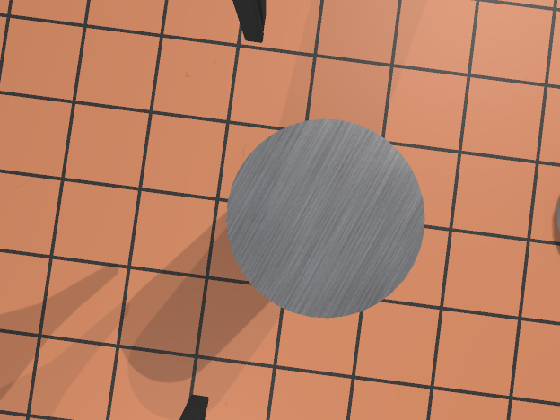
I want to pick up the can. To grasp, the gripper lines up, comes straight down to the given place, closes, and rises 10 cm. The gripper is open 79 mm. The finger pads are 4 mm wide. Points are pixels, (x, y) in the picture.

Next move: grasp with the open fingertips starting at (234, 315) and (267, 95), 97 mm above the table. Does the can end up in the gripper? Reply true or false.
false
